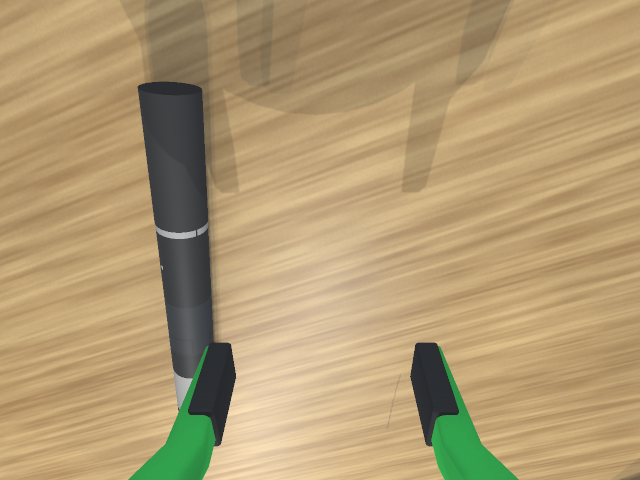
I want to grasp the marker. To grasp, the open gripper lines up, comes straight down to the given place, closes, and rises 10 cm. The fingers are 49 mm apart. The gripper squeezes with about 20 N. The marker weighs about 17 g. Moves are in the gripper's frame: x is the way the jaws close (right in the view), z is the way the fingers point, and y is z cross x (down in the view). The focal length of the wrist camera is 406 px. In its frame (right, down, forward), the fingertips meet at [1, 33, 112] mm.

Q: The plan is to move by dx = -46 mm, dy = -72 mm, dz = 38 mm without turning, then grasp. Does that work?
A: No.
